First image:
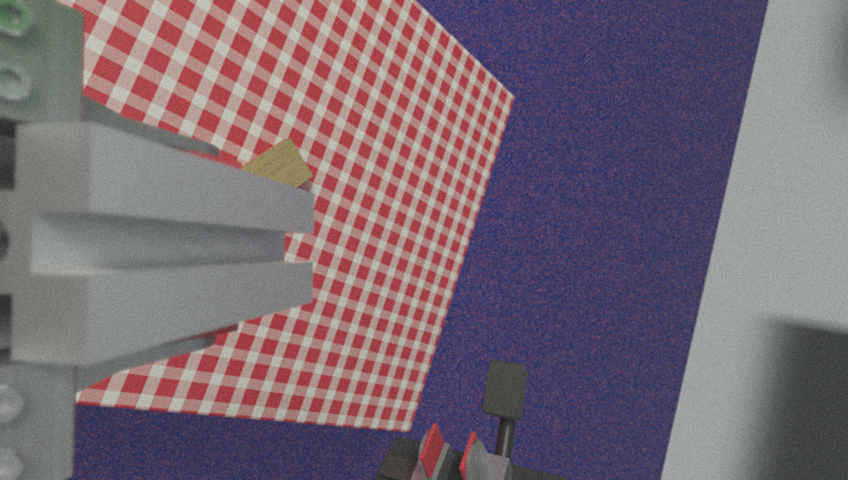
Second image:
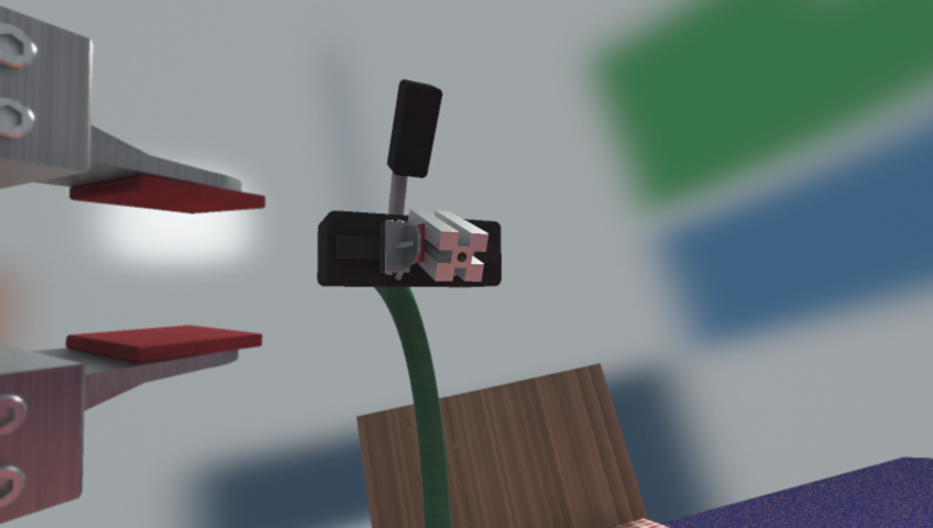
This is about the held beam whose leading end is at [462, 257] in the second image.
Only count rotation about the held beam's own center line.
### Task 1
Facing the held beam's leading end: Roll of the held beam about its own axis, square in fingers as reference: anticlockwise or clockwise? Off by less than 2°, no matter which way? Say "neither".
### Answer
neither
